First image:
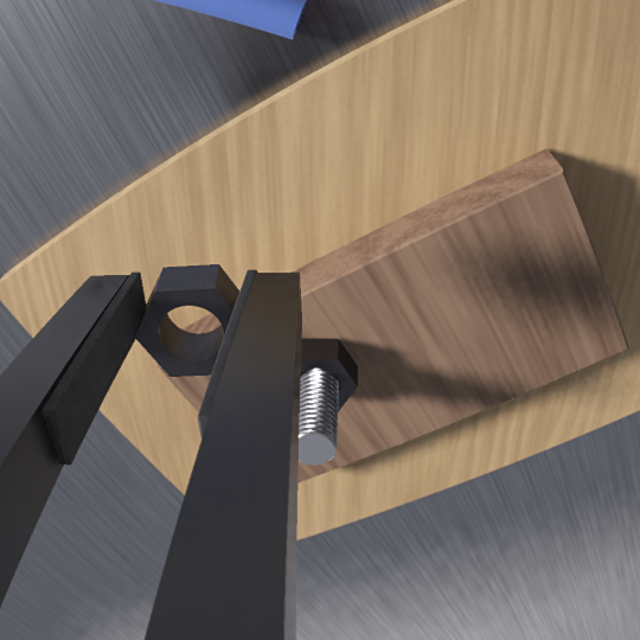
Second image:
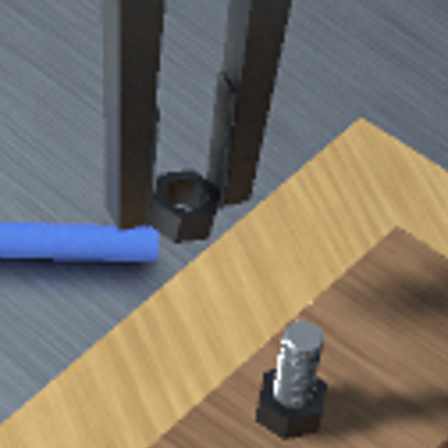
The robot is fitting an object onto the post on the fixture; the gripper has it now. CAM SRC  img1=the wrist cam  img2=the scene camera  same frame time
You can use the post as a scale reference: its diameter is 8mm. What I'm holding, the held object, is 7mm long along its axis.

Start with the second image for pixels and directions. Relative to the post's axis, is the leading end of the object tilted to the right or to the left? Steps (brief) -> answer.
Leading end at (180, 219)
10 mm back along its center line: (189, 182)
If it were straight, that would be at (185, 183)
The difference has a component of 4.4 px to the right
At about 5.15 px/mm, that's 4.4 / 5.15 = 0.9 mm
Its back end leans asin(0.9 / 10) = 5° that way, so its leading end points to the left
So: Left
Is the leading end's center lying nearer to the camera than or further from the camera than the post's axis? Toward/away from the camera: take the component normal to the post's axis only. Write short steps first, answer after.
The second image: leading end at (180, 219), post at (304, 335)
The first image: leading end at (196, 307), post at (312, 450)
Let g be the gap along the axis, d the offset away from the second image's camera, and s the offset to the right in the second image
s ≈ -27.5 mm
In the second image it looks 17.7 mm out along the axis: 0.66 g + 0.75 d + 0.03 s = 17.7
In the first image it looks -17.4 mm out along the axis: 0.71 g - 0.65 d + 0.28 s = -17.4
Solving: g = 5.0 mm, d = 20.3 mm
So: Further
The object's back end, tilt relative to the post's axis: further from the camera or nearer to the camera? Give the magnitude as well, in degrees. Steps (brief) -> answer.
Leading end at (180, 219)
10 mm back along its center line: (189, 182)
If it were straight, that would be at (185, 183)
The difference has a component of 2.9 px further from the camera
At about 3.75 px/mm, that's 2.9 / 3.75 = 0.8 mm
Its back end leans asin(0.8 / 10) = 5° that way, so its leading end points nearer to the camera
So: Further, 5°
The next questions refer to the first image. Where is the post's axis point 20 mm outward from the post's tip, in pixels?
(305, 546)
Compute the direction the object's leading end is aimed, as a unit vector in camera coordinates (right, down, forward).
[-0.11, -0.54, 0.83]
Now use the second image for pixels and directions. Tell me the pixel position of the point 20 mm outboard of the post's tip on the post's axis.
(318, 265)
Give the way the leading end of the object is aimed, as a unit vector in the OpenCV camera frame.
[-0.13, 0.63, 0.77]
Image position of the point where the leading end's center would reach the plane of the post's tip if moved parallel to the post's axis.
(178, 236)
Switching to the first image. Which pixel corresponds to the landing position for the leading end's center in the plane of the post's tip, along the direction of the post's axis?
(204, 288)
